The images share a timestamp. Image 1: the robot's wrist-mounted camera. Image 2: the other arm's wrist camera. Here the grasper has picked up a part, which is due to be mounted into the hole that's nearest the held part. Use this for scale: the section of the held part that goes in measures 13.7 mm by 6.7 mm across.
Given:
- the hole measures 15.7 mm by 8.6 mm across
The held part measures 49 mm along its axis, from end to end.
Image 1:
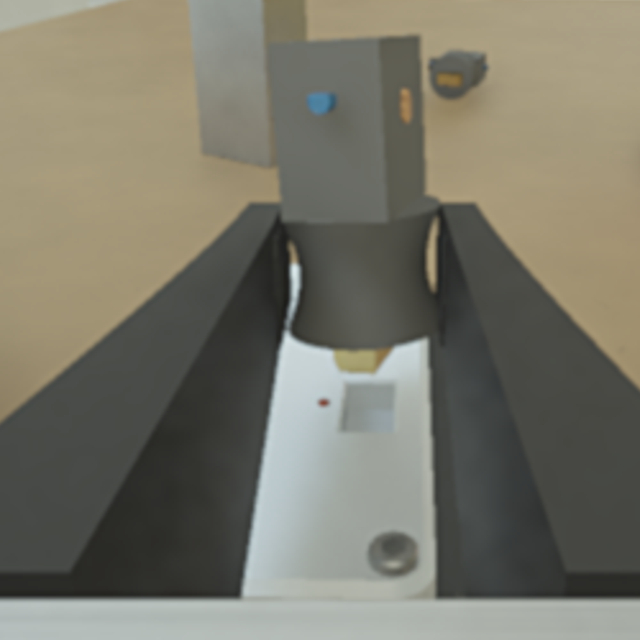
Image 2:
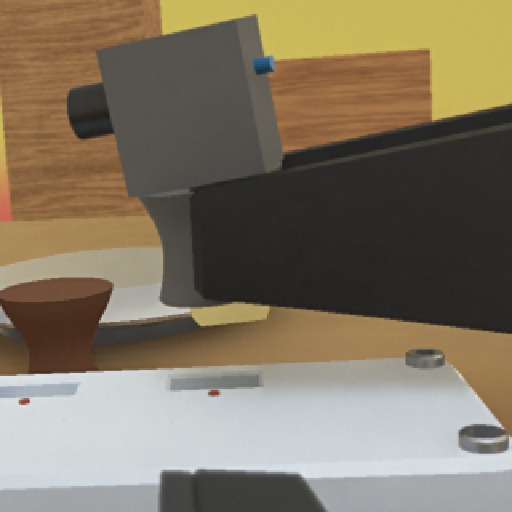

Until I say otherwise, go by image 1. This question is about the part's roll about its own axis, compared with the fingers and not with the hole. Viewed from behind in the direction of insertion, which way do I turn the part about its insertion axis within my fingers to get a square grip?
Anticlockwise
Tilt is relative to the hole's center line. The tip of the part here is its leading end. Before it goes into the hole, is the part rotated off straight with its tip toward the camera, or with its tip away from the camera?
It's rotated with its tip toward the camera.
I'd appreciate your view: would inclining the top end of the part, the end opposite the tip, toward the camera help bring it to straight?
Yes
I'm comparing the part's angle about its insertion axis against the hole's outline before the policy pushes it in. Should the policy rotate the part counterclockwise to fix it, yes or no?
Yes.
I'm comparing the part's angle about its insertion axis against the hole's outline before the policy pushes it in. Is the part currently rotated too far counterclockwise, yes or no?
No.
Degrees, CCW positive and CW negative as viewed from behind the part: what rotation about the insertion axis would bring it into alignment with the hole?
14°
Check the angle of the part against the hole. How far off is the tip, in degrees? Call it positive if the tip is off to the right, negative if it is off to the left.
+3°
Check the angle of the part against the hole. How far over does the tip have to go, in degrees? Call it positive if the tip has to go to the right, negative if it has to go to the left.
-3°
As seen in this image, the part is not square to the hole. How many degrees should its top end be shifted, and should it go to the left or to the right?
3 degrees, to the right
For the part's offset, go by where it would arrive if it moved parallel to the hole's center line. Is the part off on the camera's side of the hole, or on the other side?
the camera's side
